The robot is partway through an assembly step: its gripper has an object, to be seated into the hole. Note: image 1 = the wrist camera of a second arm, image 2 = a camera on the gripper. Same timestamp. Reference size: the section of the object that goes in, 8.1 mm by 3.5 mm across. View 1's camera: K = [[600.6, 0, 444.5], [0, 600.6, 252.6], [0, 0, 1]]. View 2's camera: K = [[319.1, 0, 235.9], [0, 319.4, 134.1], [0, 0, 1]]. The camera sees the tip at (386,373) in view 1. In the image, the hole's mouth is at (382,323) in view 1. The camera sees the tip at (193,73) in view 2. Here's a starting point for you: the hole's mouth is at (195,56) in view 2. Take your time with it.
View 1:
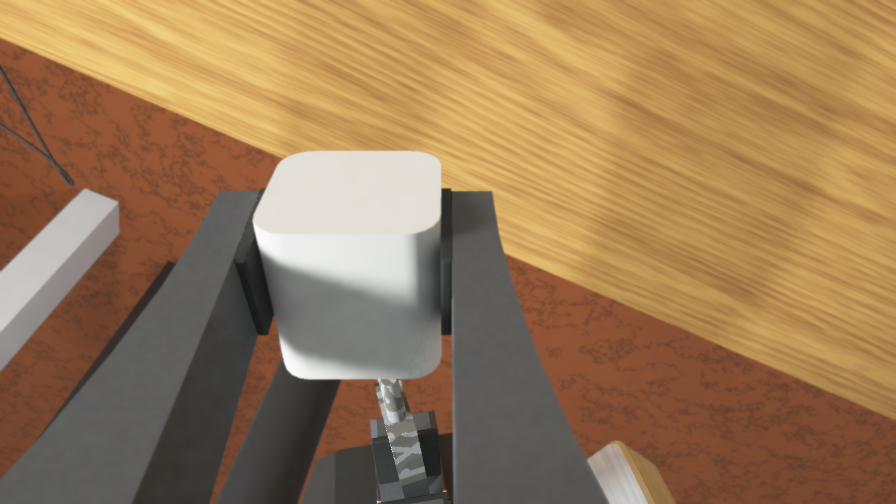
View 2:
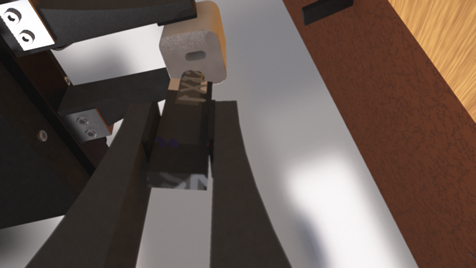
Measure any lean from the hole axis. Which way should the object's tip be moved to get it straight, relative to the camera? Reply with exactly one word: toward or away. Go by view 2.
toward
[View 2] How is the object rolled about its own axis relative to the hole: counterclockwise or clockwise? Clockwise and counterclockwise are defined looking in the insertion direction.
Clockwise
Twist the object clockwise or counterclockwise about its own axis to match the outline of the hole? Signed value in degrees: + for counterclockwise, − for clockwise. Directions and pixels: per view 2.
17
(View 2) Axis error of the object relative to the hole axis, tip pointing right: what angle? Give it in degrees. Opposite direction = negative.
1
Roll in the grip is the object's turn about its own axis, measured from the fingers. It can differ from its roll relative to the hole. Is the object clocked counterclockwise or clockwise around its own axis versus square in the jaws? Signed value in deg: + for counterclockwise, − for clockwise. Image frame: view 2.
-8
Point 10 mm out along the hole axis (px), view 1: (386,364)
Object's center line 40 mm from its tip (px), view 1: (415,494)
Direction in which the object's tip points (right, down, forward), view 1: [-0.10, -0.79, -0.60]
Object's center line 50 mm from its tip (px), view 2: (179,170)
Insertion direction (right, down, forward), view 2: [-0.04, -0.70, 0.72]
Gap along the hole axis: 12.4 mm
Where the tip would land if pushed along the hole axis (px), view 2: (195,56)
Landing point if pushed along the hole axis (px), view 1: (382,323)
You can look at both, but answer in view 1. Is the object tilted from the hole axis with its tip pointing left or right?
Left
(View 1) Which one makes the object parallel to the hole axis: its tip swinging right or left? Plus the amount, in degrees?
Right, 6 degrees
